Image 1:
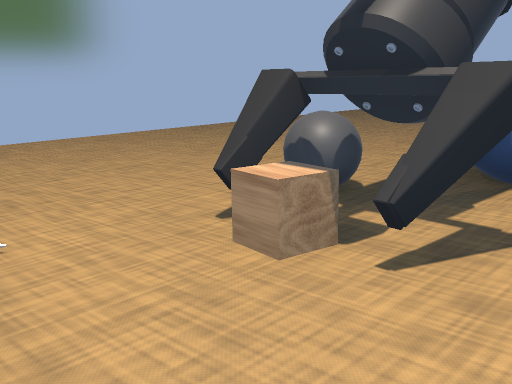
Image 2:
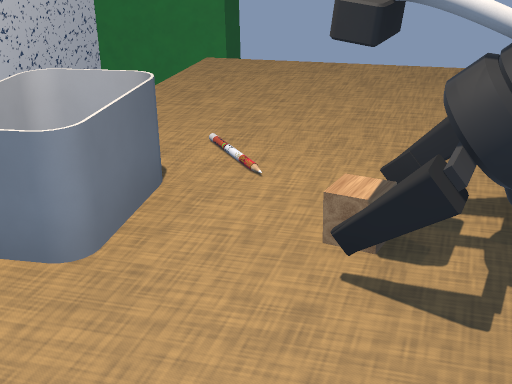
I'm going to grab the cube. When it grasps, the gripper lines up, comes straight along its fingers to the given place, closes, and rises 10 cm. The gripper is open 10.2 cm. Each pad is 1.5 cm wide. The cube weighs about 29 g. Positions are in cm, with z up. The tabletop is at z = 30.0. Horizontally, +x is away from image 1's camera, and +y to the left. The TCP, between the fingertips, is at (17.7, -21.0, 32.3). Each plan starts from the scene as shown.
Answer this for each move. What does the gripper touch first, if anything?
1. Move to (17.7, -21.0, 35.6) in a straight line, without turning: Nothing
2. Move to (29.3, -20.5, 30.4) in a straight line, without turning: The ball
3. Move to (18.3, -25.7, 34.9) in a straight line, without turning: Nothing
